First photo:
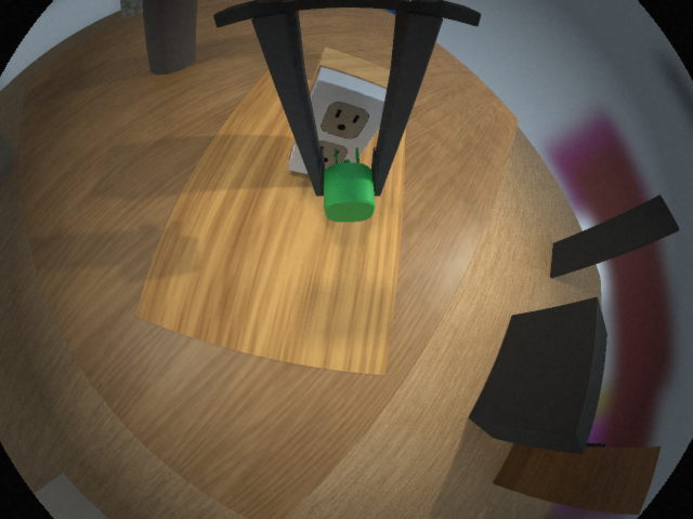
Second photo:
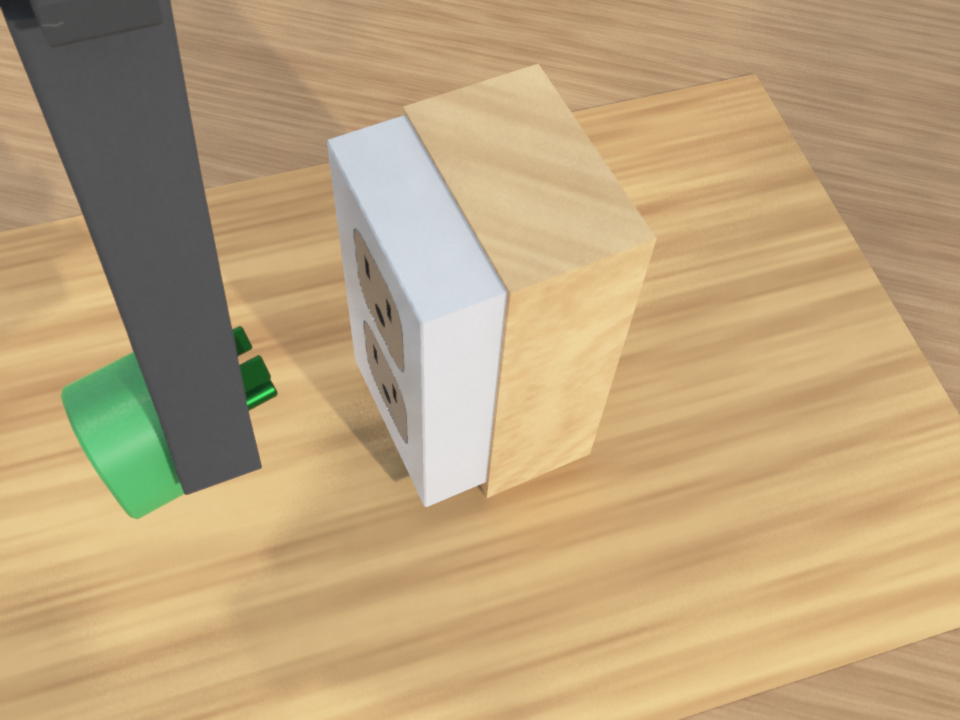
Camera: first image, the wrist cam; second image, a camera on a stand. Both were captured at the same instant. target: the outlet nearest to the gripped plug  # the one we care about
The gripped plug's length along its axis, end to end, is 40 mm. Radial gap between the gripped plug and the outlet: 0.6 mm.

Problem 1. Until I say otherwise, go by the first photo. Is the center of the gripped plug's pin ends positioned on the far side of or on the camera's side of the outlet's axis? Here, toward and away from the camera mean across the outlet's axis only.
Far side
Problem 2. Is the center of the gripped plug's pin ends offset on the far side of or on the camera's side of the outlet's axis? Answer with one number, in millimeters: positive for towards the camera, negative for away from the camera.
-4.4
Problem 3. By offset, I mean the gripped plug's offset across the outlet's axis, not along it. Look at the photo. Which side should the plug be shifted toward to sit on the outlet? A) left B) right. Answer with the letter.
A
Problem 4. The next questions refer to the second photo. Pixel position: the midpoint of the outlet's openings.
(378, 301)
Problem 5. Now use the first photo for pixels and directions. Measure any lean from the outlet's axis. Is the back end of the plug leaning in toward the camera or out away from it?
away
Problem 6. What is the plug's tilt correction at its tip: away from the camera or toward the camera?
The tip needs 6° away from the camera.
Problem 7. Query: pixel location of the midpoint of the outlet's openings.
(344, 121)
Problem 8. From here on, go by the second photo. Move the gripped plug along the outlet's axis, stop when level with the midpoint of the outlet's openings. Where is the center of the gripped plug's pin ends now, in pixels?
(386, 322)
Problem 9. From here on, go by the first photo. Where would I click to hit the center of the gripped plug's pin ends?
(346, 155)
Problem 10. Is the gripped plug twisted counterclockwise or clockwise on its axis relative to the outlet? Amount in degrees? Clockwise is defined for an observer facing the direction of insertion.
Counterclockwise, 22 degrees
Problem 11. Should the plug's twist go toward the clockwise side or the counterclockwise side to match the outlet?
clockwise
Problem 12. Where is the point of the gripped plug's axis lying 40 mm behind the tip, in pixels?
(349, 212)
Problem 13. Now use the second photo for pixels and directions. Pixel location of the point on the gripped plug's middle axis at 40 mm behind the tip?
(98, 455)
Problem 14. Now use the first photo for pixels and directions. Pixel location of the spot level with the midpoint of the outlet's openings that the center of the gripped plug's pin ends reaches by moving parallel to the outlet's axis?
(347, 126)
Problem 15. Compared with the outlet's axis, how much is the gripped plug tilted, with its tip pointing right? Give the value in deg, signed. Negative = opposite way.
-5
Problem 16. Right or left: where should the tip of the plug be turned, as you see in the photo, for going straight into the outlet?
right
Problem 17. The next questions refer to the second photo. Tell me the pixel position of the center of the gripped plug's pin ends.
(264, 367)
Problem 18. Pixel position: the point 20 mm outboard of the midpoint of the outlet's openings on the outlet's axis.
(296, 331)
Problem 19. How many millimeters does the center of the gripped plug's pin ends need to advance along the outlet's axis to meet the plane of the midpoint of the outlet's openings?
29.4 mm
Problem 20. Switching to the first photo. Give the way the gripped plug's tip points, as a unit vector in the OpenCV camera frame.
[-0.04, -0.98, 0.21]
